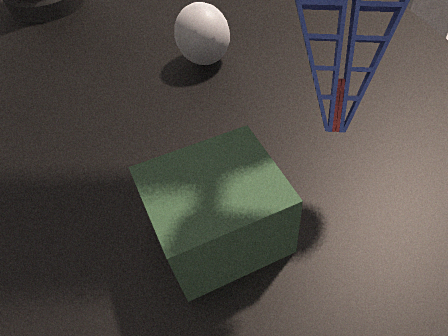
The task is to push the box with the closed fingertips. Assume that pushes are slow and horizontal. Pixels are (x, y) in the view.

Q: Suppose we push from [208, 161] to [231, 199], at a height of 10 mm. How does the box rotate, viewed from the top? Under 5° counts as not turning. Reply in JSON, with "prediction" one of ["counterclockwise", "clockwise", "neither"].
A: {"prediction": "clockwise"}
